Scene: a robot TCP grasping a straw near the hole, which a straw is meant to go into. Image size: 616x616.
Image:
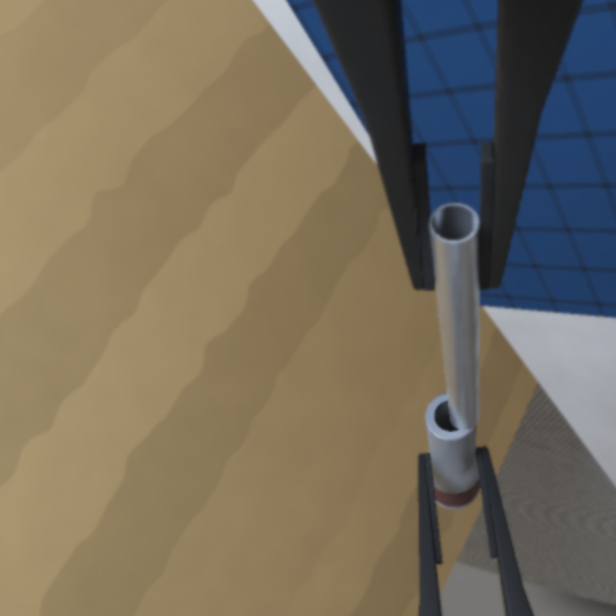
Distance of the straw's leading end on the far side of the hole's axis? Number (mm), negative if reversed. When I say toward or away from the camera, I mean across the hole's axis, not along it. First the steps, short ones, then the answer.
Tip at (464, 416), hole at (451, 415)
Gap along the axis ≈ 0.5 mm
Pushed straight in, it lands at (464, 416)
Its miss has a component of 1.6 px closer to the camera
Scale that way ≈ 3.63 px/mm
Offset = 1.6 / 3.63 = 0.4 mm
=> -0.4

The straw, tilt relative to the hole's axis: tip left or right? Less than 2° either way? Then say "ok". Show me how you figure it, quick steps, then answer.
Tip at (464, 416)
50 mm back along its center line: (459, 322)
If it were straight, that would be at (464, 319)
The difference has a component of 4.8 px left
At about 5.29 px/mm, that's 4.8 / 5.29 = 0.9 mm
Its rear end leans asin(0.9 / 50) = 1° that way, so its tip points right
=> ok

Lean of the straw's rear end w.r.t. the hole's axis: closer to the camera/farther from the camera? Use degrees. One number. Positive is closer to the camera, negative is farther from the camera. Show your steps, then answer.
Tip at (464, 416)
50 mm back along its center line: (459, 322)
If it were straight, that would be at (464, 319)
The difference has a component of 2.9 px closer to the camera
At about 4.6 px/mm, that's 2.9 / 4.6 = 0.6 mm
Its rear end leans asin(0.6 / 50) = 1° that way, so its tip points farther from the camera
=> 1

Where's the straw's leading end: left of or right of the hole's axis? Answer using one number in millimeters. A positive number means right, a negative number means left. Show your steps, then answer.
Tip at (464, 416), hole at (451, 415)
Gap along the axis ≈ 0.5 mm
Pushed straight in, it lands at (464, 416)
Its miss has a component of 13.4 px right
Scale that way ≈ 3.93 px/mm
Offset = 13.4 / 3.93 = 3.4 mm
=> 3.4
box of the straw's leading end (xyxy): [449, 402, 479, 429]
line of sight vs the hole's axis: 22°
